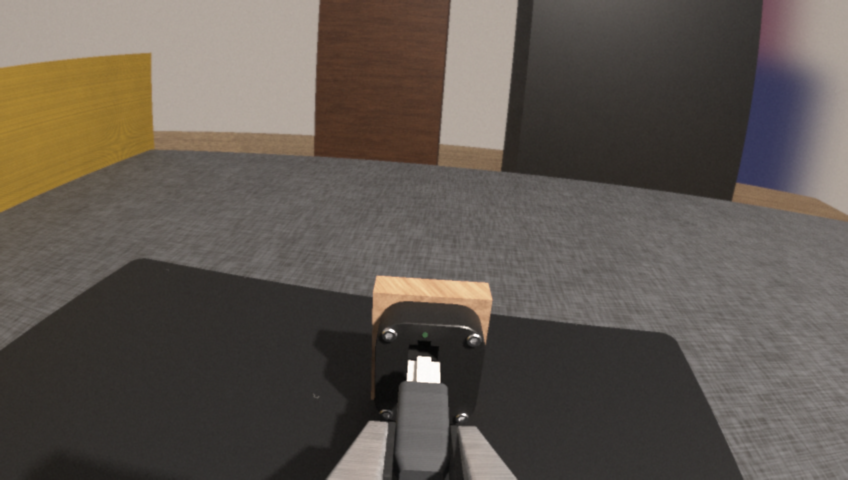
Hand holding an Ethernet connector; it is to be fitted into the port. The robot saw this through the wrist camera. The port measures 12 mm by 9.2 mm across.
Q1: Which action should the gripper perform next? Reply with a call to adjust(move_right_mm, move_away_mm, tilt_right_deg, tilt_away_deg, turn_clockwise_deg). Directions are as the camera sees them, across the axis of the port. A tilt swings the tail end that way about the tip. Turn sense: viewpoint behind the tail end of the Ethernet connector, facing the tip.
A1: adjust(-0.1, 0.0, 0, 0, 0)
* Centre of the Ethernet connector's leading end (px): (423, 368)
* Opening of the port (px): (423, 352)
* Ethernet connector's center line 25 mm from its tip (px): (422, 412)
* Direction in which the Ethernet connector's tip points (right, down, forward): [0.01, -0.37, 0.93]
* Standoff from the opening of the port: 11 mm
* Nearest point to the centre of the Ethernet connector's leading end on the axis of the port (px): (423, 368)
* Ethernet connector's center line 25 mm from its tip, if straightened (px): (422, 412)
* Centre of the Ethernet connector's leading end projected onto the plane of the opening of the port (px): (423, 352)
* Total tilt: 0.4°
